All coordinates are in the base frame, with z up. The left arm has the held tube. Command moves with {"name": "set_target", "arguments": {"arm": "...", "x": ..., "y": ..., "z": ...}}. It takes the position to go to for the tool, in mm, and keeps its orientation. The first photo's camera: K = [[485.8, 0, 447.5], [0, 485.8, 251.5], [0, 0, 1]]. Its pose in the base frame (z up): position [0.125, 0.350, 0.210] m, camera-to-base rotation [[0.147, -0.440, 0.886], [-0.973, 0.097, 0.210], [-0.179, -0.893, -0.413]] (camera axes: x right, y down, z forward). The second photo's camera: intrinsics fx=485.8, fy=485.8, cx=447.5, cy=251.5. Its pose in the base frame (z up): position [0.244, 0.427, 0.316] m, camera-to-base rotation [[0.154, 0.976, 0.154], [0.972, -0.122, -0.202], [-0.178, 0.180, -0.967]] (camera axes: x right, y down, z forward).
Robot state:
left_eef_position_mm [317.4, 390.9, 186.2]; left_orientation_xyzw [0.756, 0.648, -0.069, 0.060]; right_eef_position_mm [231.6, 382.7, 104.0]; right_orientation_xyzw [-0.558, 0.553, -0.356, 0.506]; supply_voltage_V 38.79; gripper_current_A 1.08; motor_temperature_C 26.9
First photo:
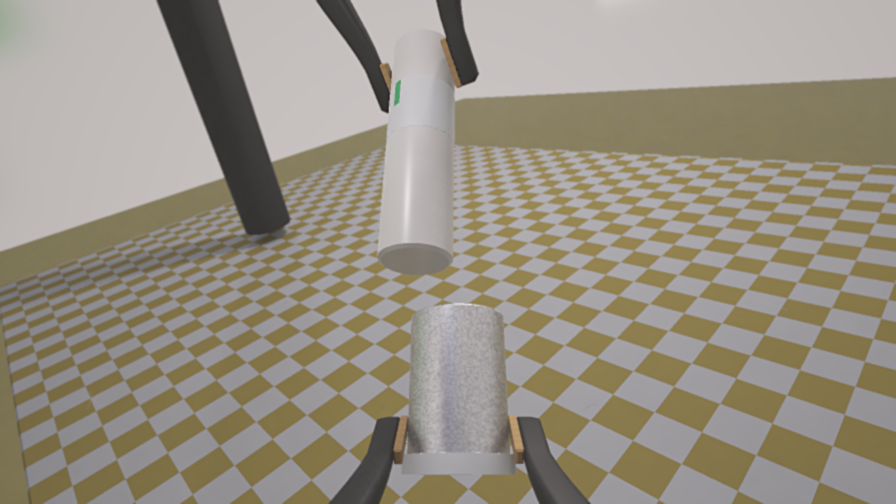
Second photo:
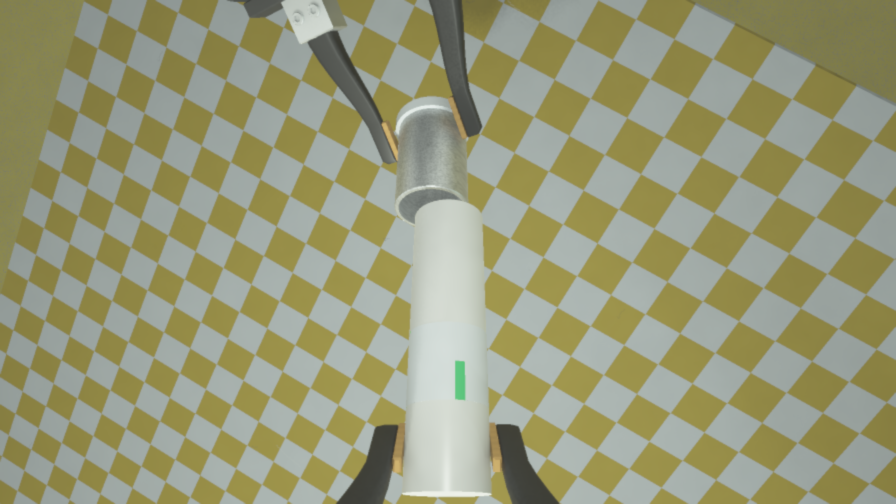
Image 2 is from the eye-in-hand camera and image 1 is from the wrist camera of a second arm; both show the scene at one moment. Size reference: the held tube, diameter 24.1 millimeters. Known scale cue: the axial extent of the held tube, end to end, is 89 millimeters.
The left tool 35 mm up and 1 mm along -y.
{"name": "set_target", "arguments": {"arm": "left", "x": 317.4, "y": 389.9, "z": 221.2}}

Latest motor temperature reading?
26.9 C
